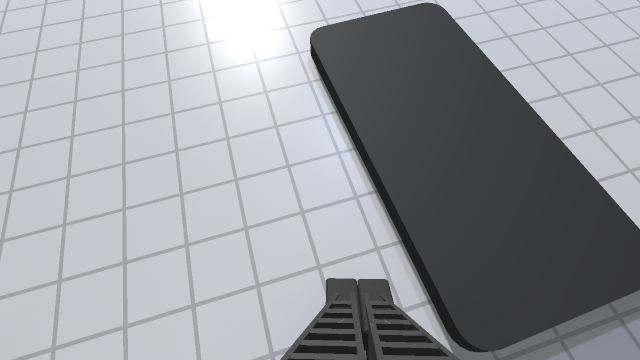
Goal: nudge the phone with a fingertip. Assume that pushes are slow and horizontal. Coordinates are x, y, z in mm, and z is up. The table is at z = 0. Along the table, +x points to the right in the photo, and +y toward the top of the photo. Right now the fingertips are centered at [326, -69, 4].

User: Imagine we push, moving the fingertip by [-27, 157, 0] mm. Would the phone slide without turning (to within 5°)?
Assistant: Yes

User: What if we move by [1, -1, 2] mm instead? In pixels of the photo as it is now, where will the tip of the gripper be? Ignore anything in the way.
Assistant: [359, 287]

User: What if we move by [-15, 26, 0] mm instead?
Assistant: [311, 214]

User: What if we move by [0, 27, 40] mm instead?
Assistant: [363, 151]

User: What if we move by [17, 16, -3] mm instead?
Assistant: [399, 243]

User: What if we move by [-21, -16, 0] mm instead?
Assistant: [289, 342]

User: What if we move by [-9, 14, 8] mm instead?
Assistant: [329, 238]

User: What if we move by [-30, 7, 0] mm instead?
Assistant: [266, 266]
